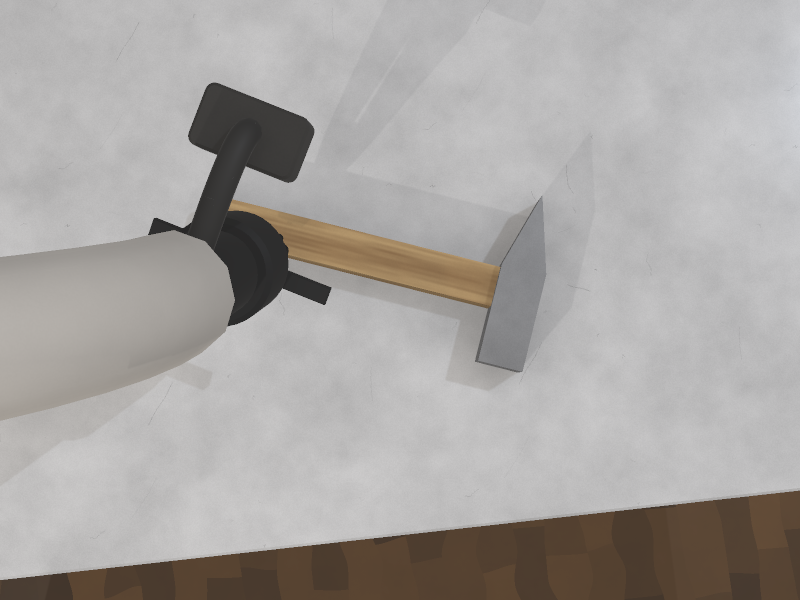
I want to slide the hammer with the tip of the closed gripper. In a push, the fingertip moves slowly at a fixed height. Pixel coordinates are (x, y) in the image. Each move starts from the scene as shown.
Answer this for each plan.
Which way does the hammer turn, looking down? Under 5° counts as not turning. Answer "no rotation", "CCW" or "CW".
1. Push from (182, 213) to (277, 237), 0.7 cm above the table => no rotation
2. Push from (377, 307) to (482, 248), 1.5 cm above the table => CW
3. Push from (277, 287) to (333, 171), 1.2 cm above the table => CW
